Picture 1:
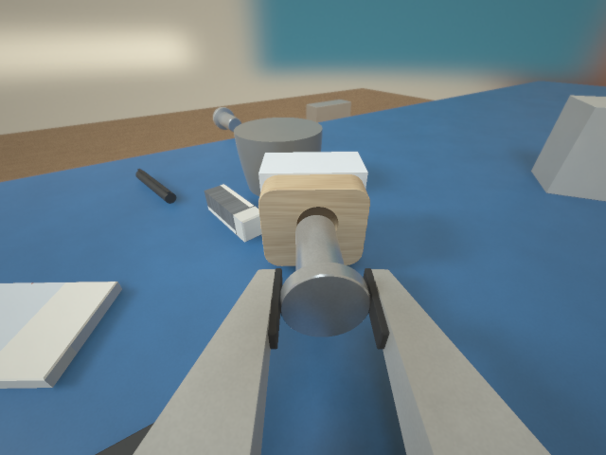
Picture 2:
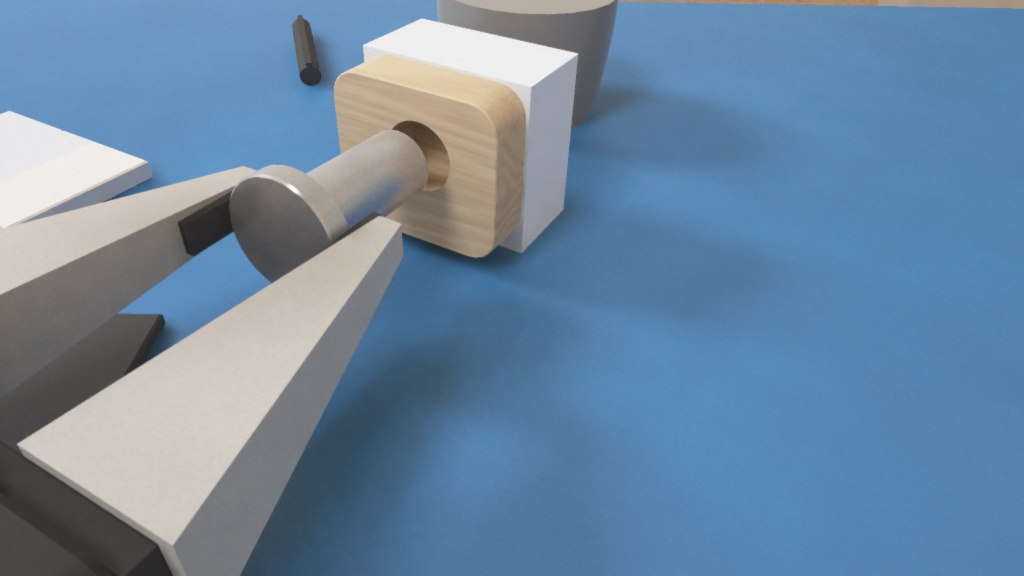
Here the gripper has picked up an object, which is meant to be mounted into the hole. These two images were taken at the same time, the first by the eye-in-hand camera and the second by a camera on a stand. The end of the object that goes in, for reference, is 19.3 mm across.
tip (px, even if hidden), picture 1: [315, 231]
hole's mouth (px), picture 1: [317, 224]
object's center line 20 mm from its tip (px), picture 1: [318, 257]
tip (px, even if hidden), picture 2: [400, 162]
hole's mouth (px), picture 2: [418, 156]
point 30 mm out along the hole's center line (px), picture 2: [350, 203]
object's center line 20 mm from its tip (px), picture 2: [356, 190]
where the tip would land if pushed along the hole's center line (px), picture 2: [414, 153]
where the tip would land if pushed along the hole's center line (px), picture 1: [314, 223]
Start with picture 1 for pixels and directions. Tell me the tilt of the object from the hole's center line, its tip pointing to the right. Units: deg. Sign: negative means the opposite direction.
-1.8
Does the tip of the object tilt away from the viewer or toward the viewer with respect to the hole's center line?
away
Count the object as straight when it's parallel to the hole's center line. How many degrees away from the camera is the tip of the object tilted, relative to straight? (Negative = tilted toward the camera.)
2.7°
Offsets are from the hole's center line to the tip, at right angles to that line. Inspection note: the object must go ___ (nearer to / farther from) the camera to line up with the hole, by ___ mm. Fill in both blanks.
Farther from, 1 mm
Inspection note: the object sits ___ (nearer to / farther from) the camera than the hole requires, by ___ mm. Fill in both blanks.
Nearer to, 1 mm
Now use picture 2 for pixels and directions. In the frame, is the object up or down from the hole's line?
It's up from the line in the frame.
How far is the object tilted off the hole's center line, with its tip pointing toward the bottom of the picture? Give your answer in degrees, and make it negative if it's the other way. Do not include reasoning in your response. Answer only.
1.1
